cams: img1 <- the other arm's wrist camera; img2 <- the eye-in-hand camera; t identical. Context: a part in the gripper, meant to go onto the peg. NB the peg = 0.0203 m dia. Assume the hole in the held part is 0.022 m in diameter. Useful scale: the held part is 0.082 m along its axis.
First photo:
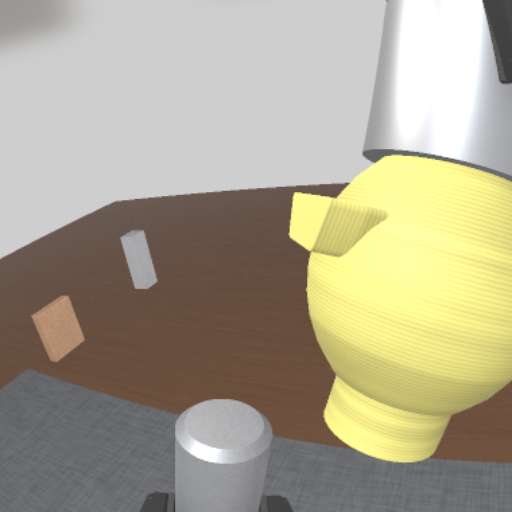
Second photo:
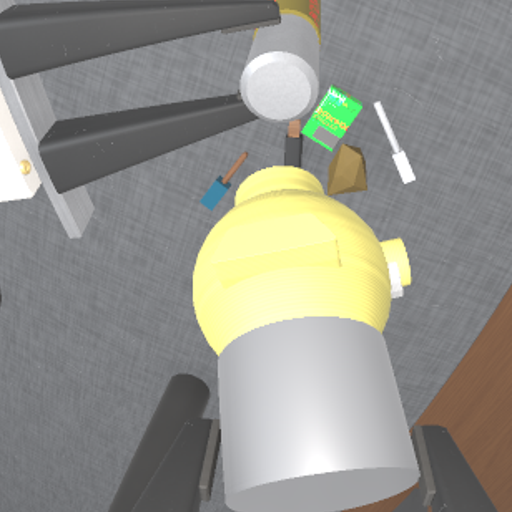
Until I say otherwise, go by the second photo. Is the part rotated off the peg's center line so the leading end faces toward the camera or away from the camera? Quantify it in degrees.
toward, 5.8°
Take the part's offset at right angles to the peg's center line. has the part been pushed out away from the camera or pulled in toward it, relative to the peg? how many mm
pushed out away from the camera, 31.9 mm
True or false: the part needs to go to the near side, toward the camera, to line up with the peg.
True
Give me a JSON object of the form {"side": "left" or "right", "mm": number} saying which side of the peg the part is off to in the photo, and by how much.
{"side": "right", "mm": 4.0}
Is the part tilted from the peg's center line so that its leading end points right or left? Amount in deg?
left, 9.6°
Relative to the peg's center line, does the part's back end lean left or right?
right
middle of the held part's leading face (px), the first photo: (380, 427)
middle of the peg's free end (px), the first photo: (224, 422)
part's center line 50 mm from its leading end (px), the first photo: (454, 184)
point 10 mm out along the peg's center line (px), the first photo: (227, 383)
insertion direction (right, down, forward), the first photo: [-0.06, 0.95, 0.31]
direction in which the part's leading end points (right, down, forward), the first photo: [-0.20, 0.96, 0.18]
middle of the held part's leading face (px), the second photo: (279, 199)
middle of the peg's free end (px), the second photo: (278, 91)
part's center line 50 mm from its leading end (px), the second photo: (301, 356)
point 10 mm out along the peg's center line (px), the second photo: (275, 109)
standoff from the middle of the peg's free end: 2.5 mm
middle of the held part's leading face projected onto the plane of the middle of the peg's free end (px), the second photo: (280, 193)
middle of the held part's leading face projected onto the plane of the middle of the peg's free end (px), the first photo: (377, 437)
